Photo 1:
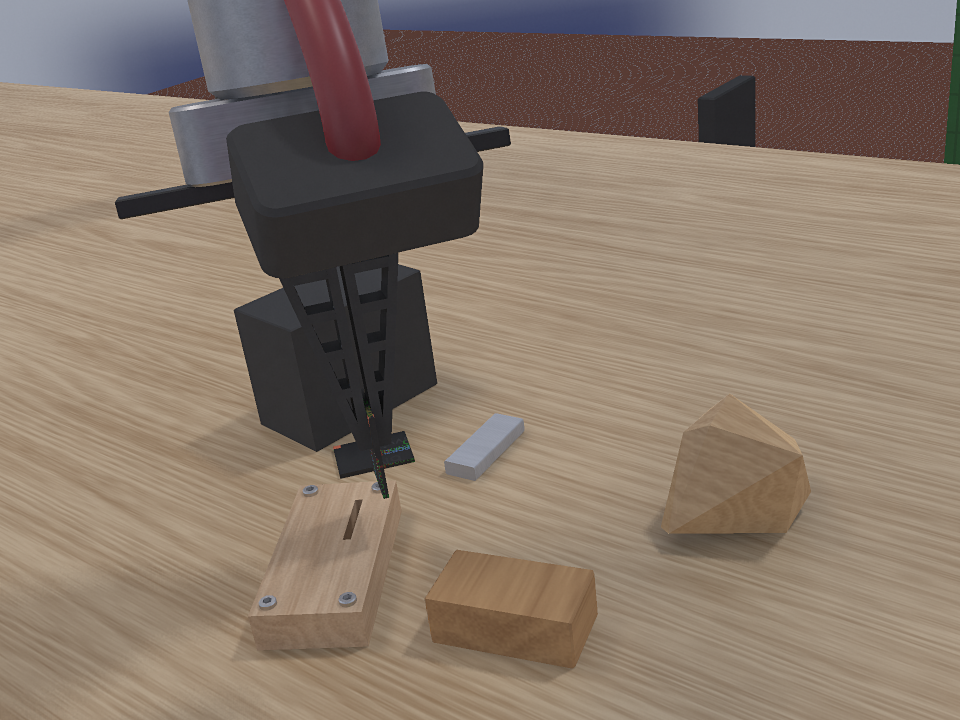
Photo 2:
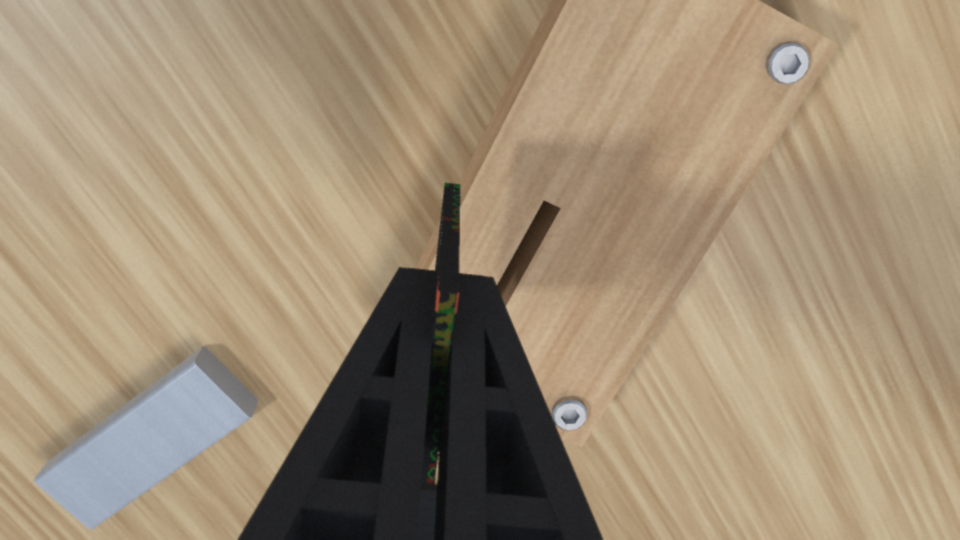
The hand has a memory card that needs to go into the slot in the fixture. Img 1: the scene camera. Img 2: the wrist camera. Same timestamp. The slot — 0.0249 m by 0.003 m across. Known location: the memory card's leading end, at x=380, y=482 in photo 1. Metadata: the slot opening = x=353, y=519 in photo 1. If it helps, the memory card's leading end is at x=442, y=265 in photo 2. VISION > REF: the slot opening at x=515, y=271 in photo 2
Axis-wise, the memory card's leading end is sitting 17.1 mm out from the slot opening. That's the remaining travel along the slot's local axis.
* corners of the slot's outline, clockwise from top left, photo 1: x=355, y=499, x=362, y=499, x=350, y=539, x=342, y=539
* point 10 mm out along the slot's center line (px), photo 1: x=348, y=496
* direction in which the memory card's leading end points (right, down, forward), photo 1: [0.12, 0.90, 0.42]
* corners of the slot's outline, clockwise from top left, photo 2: x=543, y=200, x=560, y=208, x=488, y=337, x=471, y=330
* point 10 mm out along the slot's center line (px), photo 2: x=519, y=297
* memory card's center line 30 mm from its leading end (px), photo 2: x=436, y=383
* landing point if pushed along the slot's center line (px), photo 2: x=444, y=222
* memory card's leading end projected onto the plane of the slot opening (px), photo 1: x=388, y=521
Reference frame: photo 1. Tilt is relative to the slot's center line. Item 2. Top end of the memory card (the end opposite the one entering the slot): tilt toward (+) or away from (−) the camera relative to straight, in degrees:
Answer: -2°
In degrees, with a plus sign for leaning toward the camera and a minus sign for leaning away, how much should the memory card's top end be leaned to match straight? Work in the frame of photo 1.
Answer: +2°
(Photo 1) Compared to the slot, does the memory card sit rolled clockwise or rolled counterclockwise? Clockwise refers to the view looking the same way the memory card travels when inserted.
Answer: counterclockwise
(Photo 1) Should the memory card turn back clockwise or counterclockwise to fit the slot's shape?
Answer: clockwise
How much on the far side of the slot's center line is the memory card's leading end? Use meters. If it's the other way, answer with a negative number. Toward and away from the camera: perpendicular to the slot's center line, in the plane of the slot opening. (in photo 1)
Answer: -0.0061
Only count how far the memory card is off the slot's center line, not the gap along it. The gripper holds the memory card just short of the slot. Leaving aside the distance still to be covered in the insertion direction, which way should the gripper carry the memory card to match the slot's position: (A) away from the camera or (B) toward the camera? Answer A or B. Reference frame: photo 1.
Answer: A
